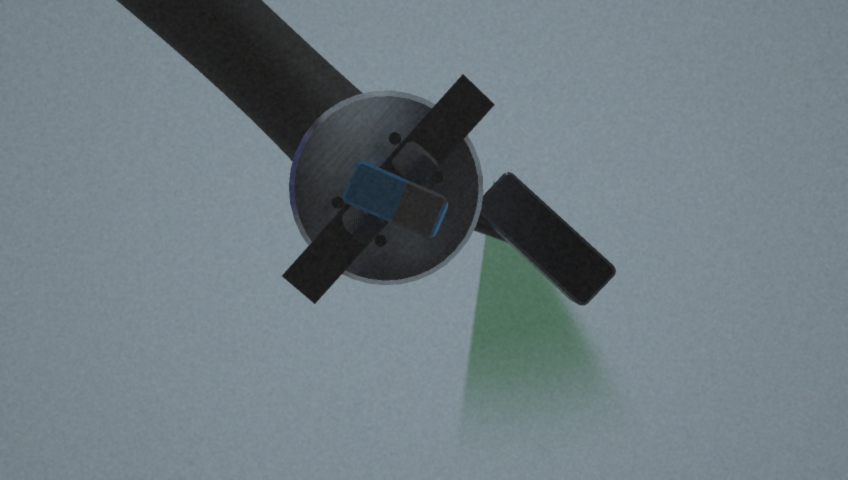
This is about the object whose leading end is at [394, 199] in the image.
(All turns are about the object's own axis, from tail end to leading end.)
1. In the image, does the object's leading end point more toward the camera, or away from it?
Toward
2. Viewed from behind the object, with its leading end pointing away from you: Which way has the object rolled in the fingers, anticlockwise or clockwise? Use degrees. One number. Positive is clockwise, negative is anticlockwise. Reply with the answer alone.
18.6
